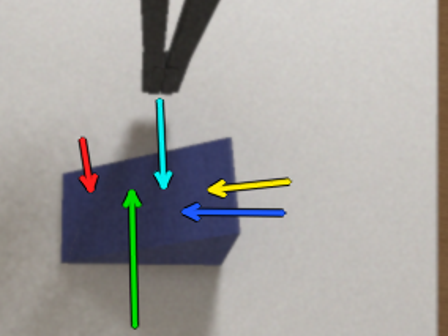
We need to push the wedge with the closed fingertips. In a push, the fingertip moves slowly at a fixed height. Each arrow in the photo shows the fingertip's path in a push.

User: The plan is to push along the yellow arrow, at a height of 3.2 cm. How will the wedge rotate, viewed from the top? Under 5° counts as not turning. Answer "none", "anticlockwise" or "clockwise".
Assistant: none
